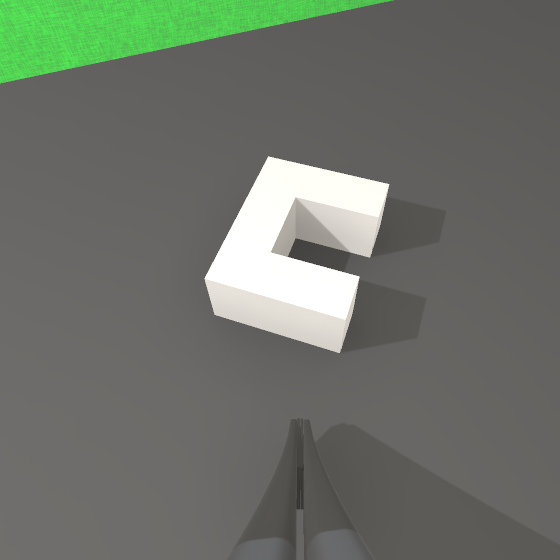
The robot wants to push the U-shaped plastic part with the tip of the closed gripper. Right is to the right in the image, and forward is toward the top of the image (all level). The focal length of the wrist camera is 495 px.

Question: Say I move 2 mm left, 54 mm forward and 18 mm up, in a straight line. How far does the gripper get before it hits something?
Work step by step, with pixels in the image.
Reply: Path of the gripper's tip: (299, 437) to (292, 290)
Height above the table: 10 mm to 28 mm
After 44 mm, a finger hits the U-shaped plastic part at (295, 304).
Answer: About 44 mm

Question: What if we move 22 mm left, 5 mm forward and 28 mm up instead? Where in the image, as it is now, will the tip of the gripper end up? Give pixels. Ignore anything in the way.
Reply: (236, 399)

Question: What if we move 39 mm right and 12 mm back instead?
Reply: (407, 468)

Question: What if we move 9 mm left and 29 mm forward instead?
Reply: (276, 366)
